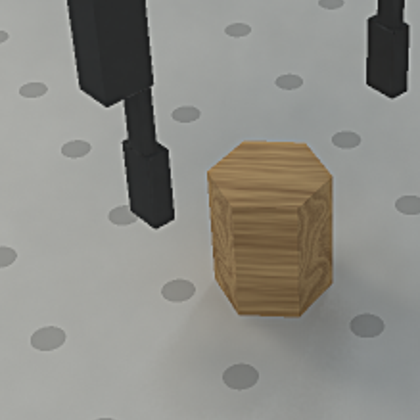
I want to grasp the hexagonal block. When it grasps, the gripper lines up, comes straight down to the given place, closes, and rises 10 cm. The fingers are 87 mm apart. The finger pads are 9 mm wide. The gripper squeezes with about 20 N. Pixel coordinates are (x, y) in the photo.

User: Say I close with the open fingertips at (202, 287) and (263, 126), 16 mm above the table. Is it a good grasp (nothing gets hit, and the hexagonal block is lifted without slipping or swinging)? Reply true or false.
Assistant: false
